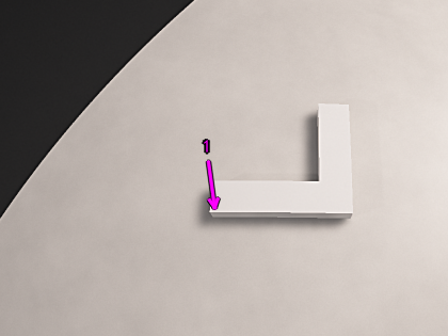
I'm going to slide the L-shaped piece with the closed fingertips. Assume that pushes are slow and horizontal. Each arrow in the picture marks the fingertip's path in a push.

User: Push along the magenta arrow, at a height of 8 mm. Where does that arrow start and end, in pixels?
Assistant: From [208, 161] to [214, 207]

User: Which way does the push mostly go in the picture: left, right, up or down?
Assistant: down

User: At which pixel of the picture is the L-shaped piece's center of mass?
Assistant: [302, 177]

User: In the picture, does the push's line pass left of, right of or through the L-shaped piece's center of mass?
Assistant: Left of it

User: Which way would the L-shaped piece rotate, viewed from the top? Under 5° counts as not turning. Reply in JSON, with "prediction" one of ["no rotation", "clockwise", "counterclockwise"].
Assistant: {"prediction": "counterclockwise"}
